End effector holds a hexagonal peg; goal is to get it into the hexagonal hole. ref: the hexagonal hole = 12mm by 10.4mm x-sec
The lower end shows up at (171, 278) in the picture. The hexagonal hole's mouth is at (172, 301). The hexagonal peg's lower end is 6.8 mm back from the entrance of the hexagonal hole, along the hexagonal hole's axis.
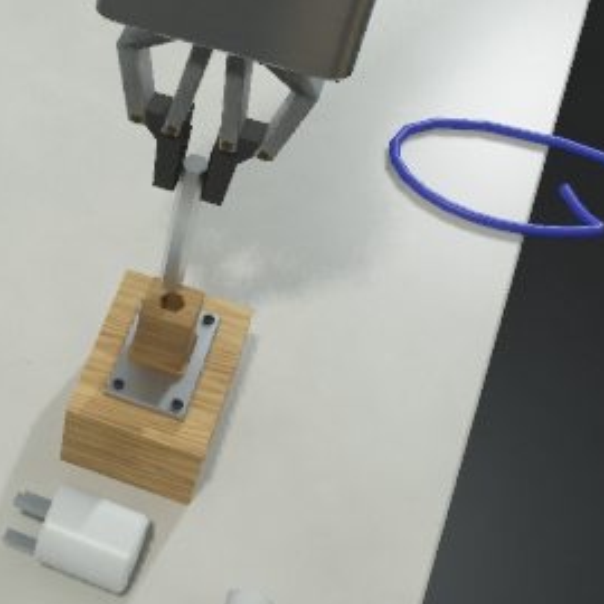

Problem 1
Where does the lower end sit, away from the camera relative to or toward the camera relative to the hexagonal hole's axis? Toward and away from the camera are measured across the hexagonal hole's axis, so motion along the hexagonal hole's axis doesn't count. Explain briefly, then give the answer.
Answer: Lower end at (171, 278), hexagonal hole at (172, 301)
Gap along the axis ≈ 6.8 mm
Pushed straight in, it lands at (169, 287)
Its miss has a component of 13.1 px away from the camera
Scale that way ≈ 1.69 px/mm
Offset = 13.1 / 1.69 = 7.8 mm
Answer: Away
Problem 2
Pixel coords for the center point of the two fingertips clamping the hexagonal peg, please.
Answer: (190, 186)
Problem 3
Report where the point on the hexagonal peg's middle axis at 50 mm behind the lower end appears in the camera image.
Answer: (186, 208)
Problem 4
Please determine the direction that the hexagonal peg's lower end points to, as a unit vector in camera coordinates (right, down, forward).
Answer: [-0.02, 0.62, 0.79]
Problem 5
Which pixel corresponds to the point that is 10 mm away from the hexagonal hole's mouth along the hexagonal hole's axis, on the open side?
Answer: (175, 288)
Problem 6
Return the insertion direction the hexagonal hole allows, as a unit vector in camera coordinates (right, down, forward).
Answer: [-0.02, 0.62, 0.79]
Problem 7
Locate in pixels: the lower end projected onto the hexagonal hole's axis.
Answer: (174, 292)
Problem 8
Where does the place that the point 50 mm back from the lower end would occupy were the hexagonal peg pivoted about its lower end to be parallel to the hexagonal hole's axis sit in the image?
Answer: (186, 208)
